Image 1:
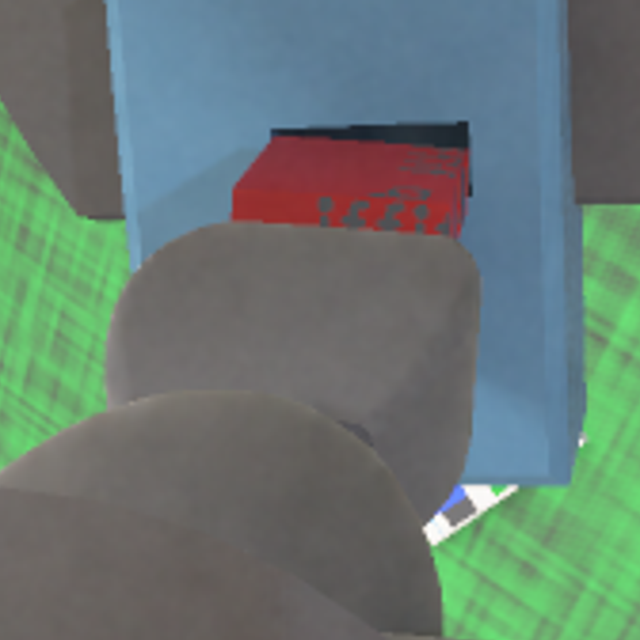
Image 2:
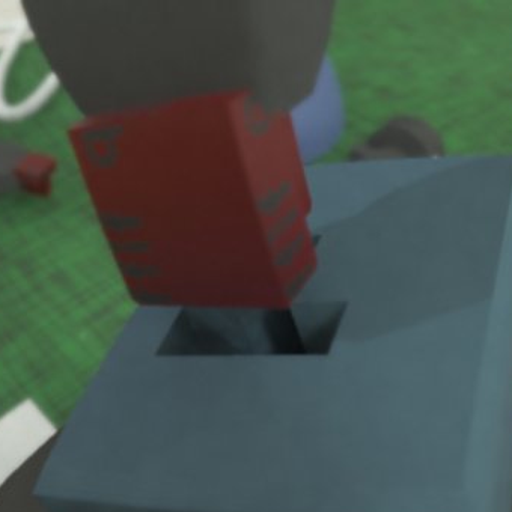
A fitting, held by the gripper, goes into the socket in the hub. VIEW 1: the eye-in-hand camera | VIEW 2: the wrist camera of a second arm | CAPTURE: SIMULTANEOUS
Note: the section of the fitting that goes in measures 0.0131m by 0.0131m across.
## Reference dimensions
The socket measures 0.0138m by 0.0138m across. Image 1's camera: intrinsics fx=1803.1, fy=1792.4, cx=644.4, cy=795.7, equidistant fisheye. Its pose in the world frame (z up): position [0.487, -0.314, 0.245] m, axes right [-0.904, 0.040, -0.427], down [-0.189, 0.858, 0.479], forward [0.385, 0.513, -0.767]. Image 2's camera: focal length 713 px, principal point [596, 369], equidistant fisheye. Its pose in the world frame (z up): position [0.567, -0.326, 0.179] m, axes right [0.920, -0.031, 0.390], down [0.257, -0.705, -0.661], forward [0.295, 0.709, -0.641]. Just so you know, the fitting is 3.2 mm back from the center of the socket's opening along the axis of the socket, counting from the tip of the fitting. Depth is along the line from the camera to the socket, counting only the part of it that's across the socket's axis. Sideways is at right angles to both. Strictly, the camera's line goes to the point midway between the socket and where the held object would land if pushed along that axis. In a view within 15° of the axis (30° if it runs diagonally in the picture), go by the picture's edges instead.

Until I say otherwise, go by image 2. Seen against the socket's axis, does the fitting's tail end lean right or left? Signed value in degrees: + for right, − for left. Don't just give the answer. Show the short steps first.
Tip at [252, 255]
10 mm back along its center line: [214, 125]
If it were straight, that would be at [212, 129]
The difference has a component of 2.7 px right
At about 15.31 px/mm, that's 2.7 / 15.31 = 0.2 mm
Its tail end leans asin(0.2 / 10) = 1° that way, so its tip points left
Answer: 1
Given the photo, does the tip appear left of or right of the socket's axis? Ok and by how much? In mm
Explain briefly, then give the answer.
Tip at [252, 255], socket at [267, 290]
Gap along the axis ≈ 3.2 mm
Pushed straight in, it lands at [265, 290]
Its miss has a component of 2.7 px left
Scale that way ≈ 13.34 px/mm
Offset = 2.7 / 13.34 = 0.2 mm
Answer: Left, 0.2 mm
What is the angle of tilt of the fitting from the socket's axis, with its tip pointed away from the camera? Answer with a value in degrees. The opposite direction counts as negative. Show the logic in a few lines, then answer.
Tip at [252, 255]
10 mm back along its center line: [214, 125]
If it were straight, that would be at [212, 129]
The difference has a component of 4.1 px away from the camera
At about 5.18 px/mm, that's 4.1 / 5.18 = 0.8 mm
Its tail end leans asin(0.8 / 10) = 5° that way, so its tip points towards the camera
Answer: -5
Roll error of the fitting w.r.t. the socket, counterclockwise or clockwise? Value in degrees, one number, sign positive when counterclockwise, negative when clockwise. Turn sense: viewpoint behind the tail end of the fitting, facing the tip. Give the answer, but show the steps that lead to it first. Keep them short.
Across its tip, its midline runs from [186, 256] to [327, 254]
Matched to the socket, that would run from [182, 261] to [331, 249]
So it's rolled about 7° clockwise
Answer: -7
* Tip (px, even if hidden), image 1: [368, 231]
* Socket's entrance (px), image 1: [373, 221]
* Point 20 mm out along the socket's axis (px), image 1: [312, 295]
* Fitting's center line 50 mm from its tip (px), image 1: [197, 581]
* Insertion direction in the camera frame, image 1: [0.04, -0.51, 0.86]
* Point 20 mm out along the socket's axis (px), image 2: [189, 30]
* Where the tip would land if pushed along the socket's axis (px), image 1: [377, 221]
